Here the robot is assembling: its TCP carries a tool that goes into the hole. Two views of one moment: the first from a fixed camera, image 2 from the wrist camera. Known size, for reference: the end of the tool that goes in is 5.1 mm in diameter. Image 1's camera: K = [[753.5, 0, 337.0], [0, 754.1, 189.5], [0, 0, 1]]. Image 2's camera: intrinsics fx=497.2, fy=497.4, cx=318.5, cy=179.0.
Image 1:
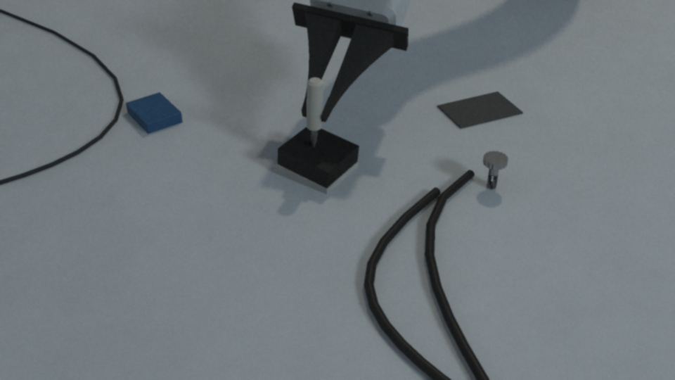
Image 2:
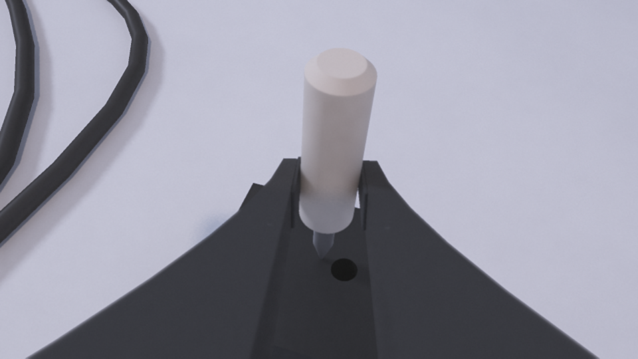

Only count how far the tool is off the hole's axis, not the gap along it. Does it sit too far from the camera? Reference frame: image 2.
Yes.
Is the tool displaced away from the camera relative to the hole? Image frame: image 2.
Yes
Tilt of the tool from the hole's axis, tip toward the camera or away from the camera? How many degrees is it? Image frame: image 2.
Away, 1 degree
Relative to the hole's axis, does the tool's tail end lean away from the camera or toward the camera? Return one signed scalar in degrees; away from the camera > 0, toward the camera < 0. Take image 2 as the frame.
-1
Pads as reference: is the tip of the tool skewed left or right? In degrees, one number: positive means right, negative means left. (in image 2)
-3
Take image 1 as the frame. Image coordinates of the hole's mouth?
[308, 143]
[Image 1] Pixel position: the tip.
[313, 147]
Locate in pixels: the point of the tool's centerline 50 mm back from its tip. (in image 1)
[314, 93]
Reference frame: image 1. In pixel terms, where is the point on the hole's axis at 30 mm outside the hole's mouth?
[310, 112]
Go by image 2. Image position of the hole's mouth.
[344, 269]
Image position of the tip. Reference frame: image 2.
[321, 257]
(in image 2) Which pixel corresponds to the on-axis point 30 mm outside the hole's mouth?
[349, 193]
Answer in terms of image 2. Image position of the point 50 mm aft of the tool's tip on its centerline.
[336, 114]
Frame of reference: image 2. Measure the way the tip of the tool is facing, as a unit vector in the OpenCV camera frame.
[-0.05, 0.65, 0.76]
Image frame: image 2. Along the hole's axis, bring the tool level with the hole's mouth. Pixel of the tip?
[321, 258]
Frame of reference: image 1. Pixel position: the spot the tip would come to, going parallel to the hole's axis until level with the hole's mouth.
[313, 147]
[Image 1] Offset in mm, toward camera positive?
5 mm
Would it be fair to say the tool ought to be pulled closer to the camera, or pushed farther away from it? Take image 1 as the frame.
pushed
